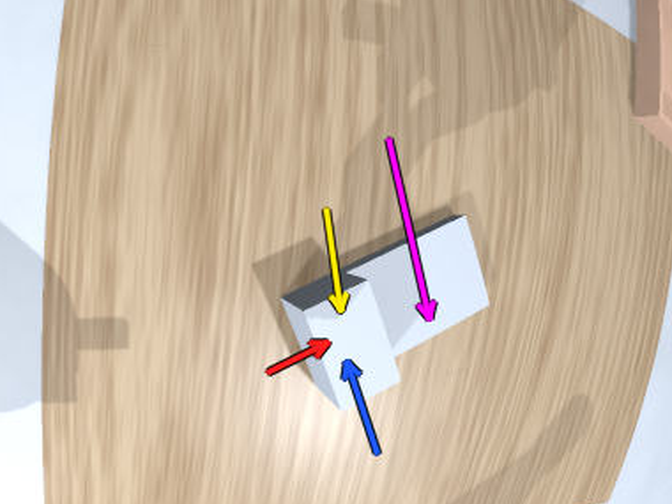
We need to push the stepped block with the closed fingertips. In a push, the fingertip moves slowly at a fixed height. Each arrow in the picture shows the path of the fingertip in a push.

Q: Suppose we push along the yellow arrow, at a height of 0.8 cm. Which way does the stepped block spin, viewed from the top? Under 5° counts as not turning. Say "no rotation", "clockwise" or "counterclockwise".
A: counterclockwise
